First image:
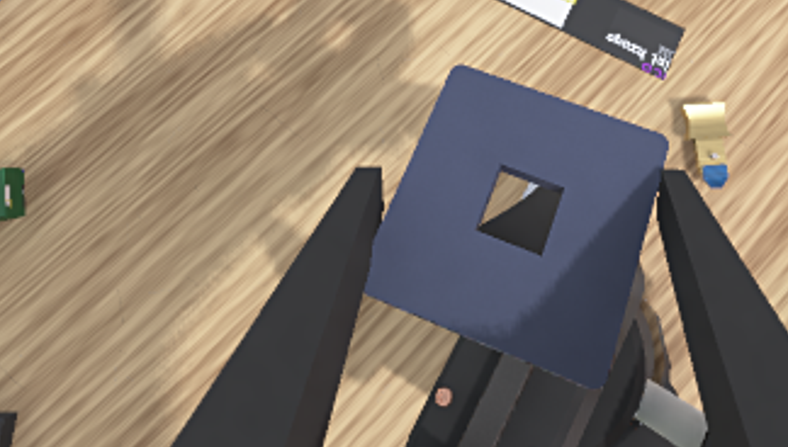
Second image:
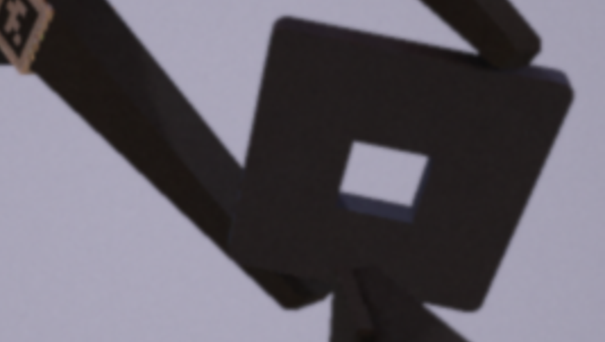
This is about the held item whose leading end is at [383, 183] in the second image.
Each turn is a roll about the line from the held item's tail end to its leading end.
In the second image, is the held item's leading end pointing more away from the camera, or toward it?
Toward

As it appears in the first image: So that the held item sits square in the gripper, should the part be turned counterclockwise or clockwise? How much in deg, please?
Counterclockwise, 20 degrees
